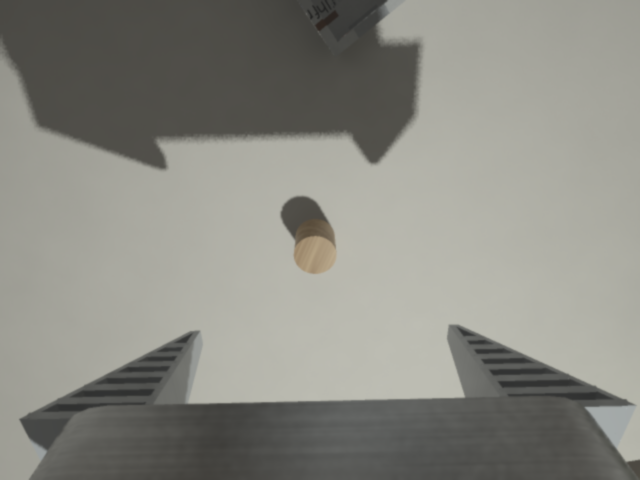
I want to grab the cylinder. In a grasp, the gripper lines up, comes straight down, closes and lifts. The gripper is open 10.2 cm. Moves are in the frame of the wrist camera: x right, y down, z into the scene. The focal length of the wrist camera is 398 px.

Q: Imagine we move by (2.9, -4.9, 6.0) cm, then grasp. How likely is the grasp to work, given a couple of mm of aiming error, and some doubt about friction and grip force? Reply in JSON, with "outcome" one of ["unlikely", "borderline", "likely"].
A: {"outcome": "borderline"}
